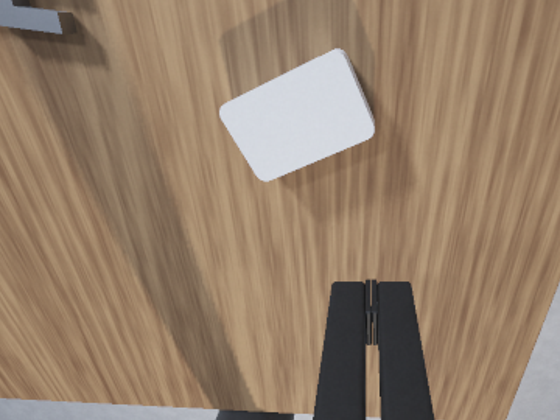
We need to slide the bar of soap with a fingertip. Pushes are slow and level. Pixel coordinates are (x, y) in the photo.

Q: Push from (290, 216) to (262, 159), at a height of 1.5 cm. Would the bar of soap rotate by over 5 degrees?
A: Yes.

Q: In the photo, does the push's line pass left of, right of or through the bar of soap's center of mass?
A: Left of it

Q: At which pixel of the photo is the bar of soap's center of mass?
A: (300, 117)

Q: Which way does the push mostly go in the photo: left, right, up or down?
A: up
